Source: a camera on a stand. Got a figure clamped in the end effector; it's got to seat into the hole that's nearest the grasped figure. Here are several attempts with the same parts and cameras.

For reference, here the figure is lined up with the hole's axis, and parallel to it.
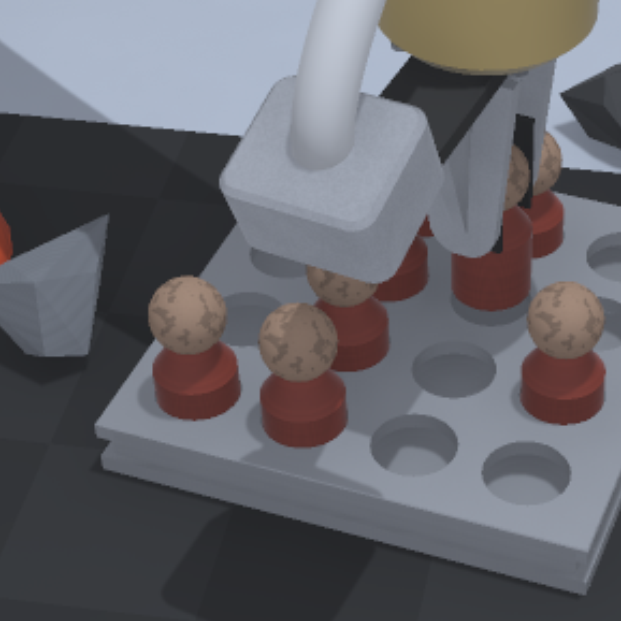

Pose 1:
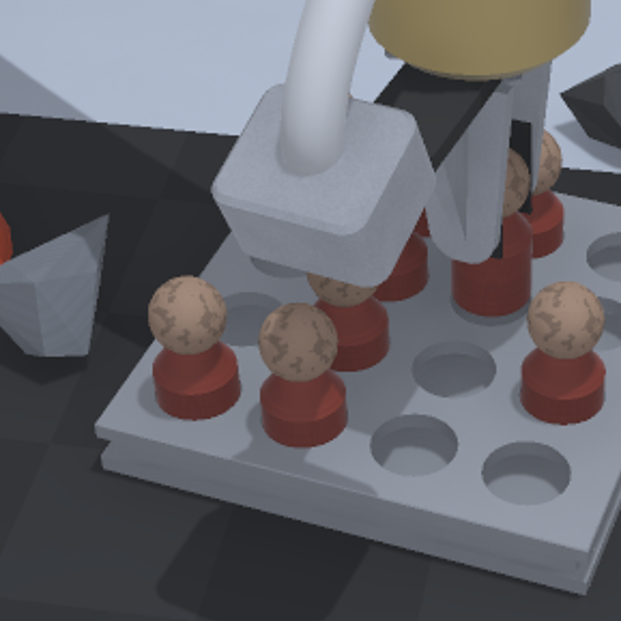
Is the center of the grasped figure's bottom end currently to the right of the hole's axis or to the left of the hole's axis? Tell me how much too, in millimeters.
right, 0.1 mm
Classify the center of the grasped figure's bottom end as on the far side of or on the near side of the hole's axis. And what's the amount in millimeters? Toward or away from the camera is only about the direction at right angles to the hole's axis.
far side, 0.2 mm
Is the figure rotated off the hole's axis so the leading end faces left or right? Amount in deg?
0°
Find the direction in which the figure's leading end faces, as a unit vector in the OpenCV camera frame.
[-0.02, 0.70, 0.71]
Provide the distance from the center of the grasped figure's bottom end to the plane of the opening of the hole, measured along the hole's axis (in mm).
2.6 mm

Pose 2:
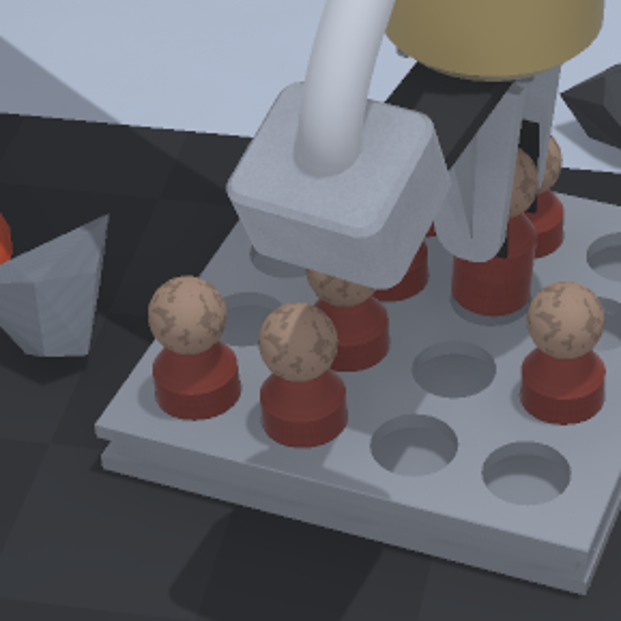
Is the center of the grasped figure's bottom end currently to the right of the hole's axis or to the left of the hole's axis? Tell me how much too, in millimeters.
left, 0.2 mm
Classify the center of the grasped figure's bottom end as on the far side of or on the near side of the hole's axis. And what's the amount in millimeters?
near side, 0.3 mm
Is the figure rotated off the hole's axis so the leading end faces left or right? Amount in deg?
left, 4°
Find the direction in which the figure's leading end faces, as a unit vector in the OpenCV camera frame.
[-0.08, 0.69, 0.71]
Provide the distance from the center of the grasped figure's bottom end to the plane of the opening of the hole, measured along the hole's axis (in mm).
3.3 mm

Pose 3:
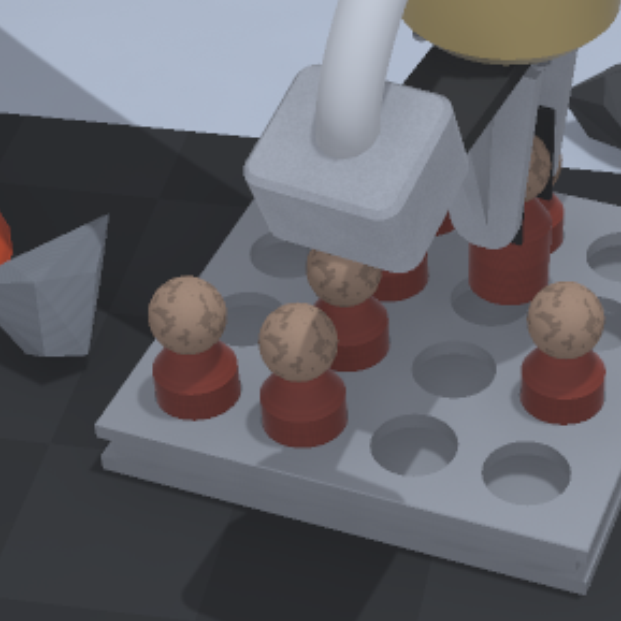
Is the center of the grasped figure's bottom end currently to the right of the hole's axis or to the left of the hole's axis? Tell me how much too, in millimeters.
right, 4.9 mm
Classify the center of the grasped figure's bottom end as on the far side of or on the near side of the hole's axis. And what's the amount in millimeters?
near side, 2.1 mm
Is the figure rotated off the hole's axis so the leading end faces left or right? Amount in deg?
left, 1°
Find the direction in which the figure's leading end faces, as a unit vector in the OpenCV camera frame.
[-0.04, 0.73, 0.68]
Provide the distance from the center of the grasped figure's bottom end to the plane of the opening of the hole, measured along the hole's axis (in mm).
8.5 mm

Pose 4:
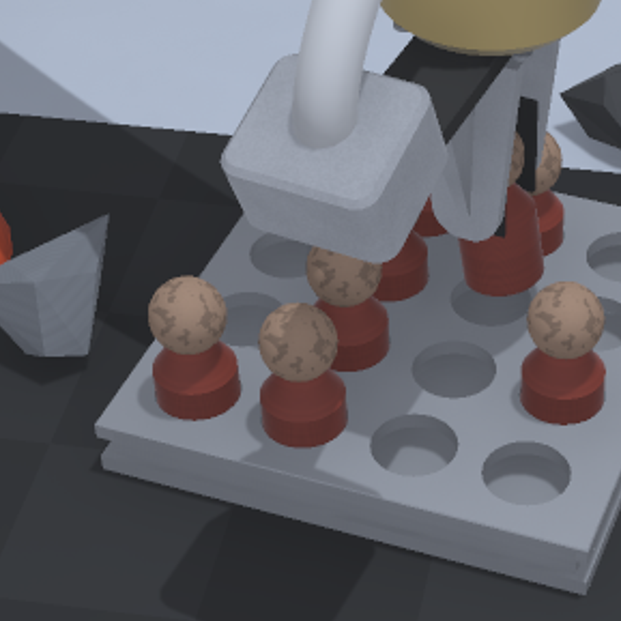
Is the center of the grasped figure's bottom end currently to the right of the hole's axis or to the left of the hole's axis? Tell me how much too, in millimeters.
right, 3.8 mm
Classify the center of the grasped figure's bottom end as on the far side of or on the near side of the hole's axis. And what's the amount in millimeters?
near side, 1.7 mm
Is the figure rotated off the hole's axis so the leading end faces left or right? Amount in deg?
right, 8°
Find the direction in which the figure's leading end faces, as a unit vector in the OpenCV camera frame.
[0.11, 0.74, 0.66]
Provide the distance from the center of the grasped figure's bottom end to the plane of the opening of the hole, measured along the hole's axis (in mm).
11.2 mm
